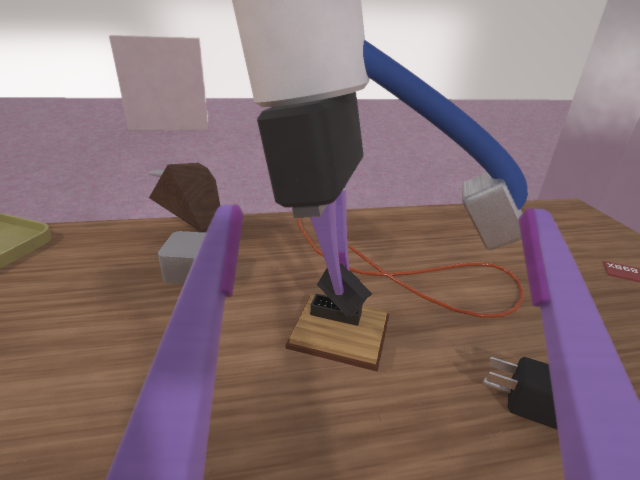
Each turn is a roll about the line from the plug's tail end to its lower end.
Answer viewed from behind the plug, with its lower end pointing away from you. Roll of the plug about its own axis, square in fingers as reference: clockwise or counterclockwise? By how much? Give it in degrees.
clockwise, 27 deg

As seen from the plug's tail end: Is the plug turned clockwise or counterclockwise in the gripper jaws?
clockwise

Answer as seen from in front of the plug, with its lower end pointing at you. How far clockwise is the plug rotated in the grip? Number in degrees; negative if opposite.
-27
